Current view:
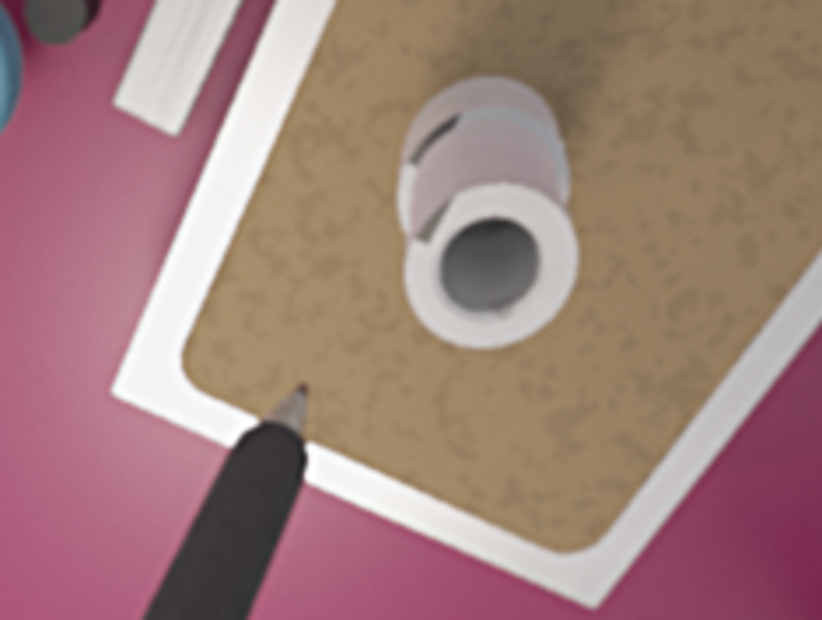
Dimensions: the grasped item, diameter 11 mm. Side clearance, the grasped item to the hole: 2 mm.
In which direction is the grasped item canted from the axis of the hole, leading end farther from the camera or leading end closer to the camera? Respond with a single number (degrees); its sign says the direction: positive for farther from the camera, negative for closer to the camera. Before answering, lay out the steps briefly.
Leading end at [303, 385]
50 mm back along its center line: [223, 560]
If it were straight, that would be at [268, 555]
The difference has a component of 8.4 px farther from the camera
At about 7.41 px/mm, that's 8.4 / 7.41 = 1.1 mm
Its tail end leans asin(1.1 / 50) = 1° that way, so its leading end points closer to the camera
So: -1
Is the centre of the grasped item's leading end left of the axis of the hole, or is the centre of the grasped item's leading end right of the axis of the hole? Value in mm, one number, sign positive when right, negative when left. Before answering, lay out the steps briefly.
Leading end at [303, 385], hole at [489, 268]
Gap along the axis ≈ 22.4 mm
Pushed straight in, it lands at [315, 330]
Its miss has a component of 170.3 px left
Scale that way ≈ 6.6 px/mm
Offset = 170.3 / 6.6 = 25.8 mm
So: -25.8
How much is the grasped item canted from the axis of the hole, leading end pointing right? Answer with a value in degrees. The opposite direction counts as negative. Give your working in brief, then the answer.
Leading end at [303, 385]
50 mm back along its center line: [223, 560]
If it were straight, that would be at [268, 555]
The difference has a component of 45.9 px left
At about 8.55 px/mm, that's 45.9 / 8.55 = 5.4 mm
Its tail end leans asin(5.4 / 50) = 6° that way, so its leading end points right
So: 6
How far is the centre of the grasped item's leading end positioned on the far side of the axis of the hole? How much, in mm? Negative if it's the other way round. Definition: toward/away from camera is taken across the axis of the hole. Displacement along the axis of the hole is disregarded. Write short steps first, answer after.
Leading end at [303, 385], hole at [489, 268]
Gap along the axis ≈ 22.4 mm
Pushed straight in, it lands at [315, 330]
Its miss has a component of 61.9 px farther from the camera
Scale that way ≈ 6.3 px/mm
Offset = 61.9 / 6.3 = 9.8 mm
So: 9.8
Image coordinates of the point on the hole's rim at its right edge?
[542, 268]
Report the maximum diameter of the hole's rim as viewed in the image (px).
107 px
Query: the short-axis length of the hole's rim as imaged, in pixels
94 px
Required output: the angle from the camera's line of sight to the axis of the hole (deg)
18°
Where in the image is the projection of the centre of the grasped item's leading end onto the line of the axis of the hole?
[494, 321]
